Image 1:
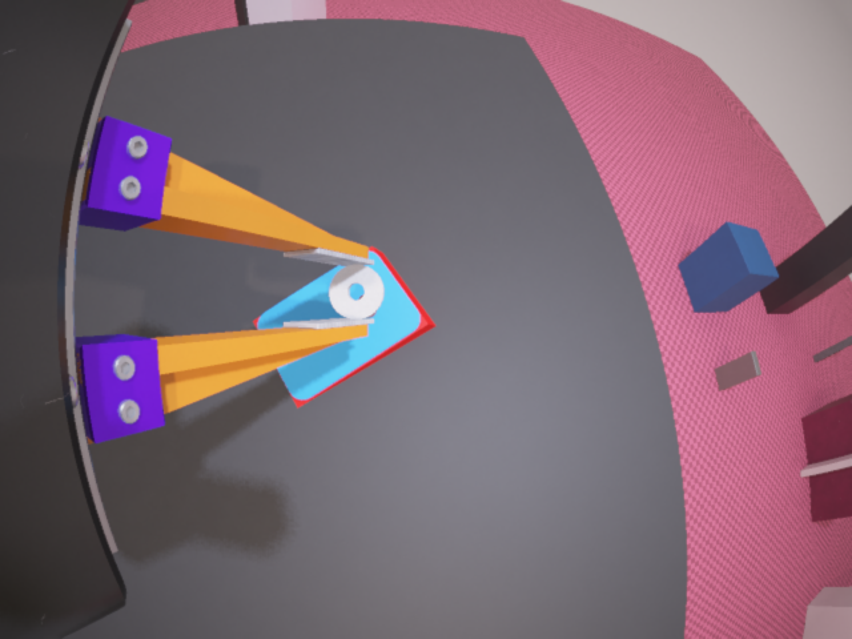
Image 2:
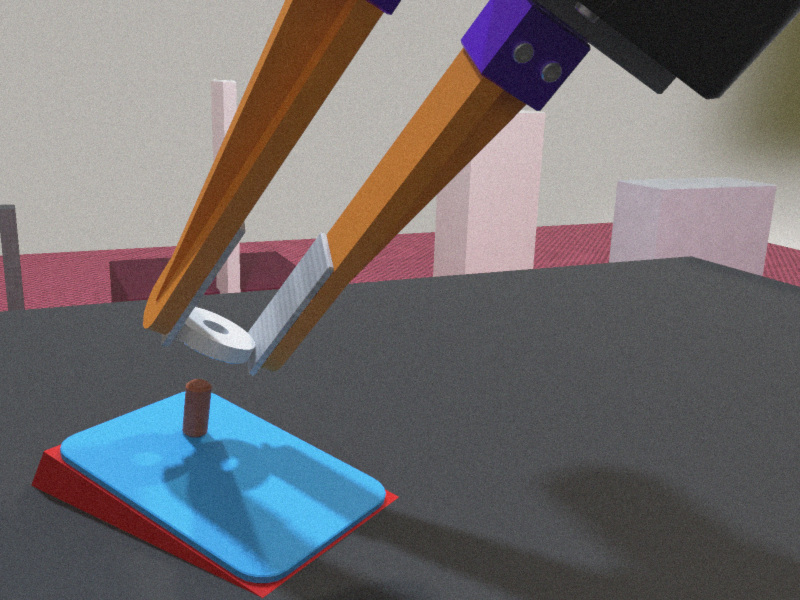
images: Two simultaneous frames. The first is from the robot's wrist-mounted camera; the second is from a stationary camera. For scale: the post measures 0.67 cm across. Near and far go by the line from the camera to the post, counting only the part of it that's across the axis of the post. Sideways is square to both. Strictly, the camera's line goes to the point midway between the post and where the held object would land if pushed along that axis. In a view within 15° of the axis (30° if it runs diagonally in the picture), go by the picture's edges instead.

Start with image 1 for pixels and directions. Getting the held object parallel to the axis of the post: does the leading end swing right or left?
left
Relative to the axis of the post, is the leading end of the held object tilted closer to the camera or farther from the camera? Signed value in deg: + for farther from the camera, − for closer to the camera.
20
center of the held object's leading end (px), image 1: [357, 292]
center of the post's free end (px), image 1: [365, 300]
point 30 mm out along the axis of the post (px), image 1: [353, 270]
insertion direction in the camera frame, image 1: [0.01, 0.36, 0.93]
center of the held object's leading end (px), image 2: [208, 342]
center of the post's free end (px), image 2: [199, 383]
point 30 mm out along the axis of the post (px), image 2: [208, 276]
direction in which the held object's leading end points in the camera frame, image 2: [-0.47, 0.87, 0.16]
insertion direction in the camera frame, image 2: [-0.17, 0.92, 0.34]
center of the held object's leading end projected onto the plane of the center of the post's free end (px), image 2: [204, 385]
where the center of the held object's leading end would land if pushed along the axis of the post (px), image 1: [362, 302]
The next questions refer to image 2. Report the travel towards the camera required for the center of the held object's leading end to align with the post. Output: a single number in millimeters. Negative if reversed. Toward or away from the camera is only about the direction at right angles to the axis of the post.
-0.9
